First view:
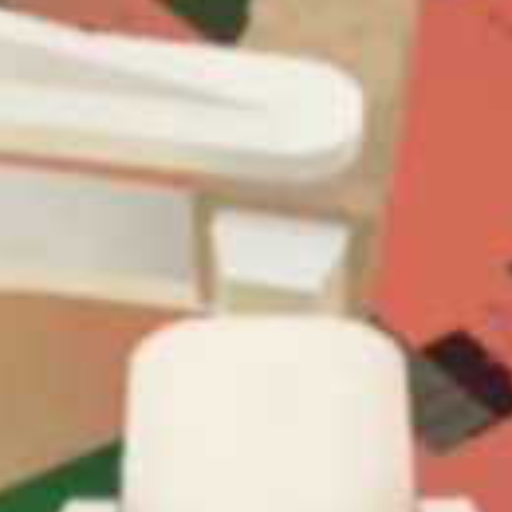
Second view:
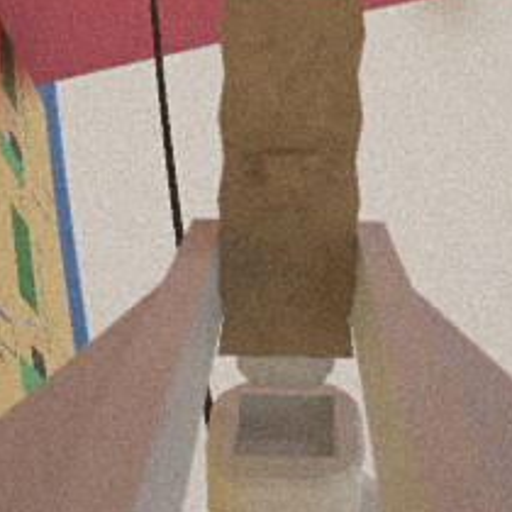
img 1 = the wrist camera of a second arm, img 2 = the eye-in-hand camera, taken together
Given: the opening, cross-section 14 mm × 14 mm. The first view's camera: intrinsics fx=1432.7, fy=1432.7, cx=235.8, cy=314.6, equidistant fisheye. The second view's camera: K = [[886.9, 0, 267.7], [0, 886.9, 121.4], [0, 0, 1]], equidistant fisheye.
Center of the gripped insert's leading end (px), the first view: (270, 313)
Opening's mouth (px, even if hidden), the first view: (272, 386)
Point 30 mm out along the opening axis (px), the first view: (269, 146)
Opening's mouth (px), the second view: (286, 424)
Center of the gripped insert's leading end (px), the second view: (285, 375)
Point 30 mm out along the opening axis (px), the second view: (290, 232)
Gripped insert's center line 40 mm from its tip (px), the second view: (291, 74)
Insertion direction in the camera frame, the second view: [-0.01, 0.94, 0.33]
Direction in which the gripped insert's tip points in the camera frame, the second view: [-0.01, 0.99, 0.15]
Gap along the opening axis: 8.5 mm
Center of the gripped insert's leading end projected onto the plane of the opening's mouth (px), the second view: (284, 424)
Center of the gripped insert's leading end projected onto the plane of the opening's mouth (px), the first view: (270, 388)
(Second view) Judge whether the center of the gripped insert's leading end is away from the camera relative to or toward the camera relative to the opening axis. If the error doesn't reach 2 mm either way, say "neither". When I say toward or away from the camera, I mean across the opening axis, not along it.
neither
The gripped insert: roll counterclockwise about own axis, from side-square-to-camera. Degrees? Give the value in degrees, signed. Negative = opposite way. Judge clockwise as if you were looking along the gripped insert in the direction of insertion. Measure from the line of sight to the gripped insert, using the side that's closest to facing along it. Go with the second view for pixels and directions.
0
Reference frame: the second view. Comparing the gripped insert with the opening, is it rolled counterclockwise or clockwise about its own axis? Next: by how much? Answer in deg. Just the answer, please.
0°
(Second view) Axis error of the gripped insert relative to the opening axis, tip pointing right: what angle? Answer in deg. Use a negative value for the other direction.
0
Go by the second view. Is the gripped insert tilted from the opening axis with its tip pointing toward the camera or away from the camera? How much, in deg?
Toward, 11°
